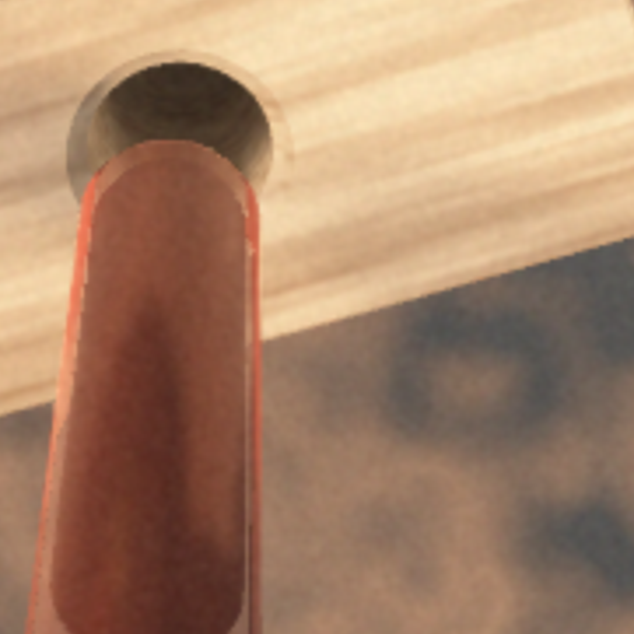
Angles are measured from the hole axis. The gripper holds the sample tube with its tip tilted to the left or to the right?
The tip is tilted to the right.
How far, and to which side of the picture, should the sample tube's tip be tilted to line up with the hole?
1.8° to the left
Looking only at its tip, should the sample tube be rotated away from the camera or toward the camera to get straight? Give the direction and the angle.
Away from the camera, 7.3°
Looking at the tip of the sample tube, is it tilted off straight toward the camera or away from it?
Toward
